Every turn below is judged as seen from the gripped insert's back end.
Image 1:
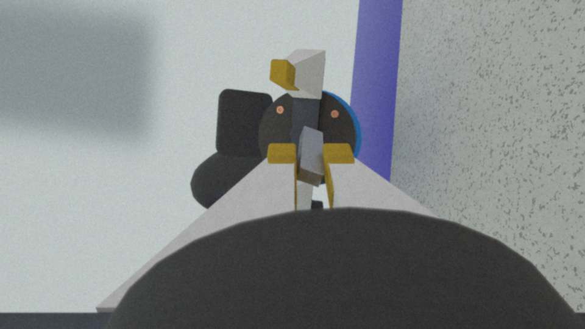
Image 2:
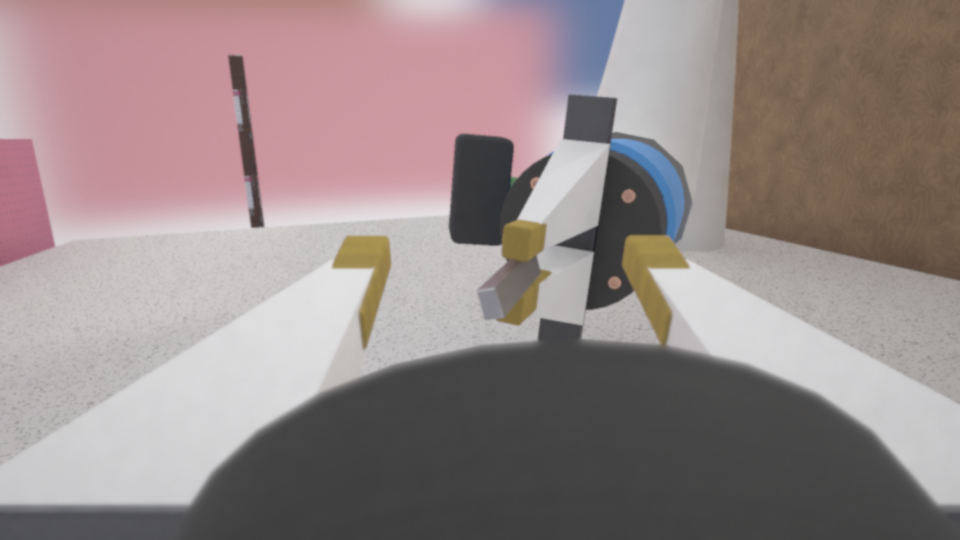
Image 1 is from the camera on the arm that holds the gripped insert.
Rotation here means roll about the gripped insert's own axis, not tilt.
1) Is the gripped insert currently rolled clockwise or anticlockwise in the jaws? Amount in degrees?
19.8° clockwise

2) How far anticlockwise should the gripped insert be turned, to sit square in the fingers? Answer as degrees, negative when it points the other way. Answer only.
19.8
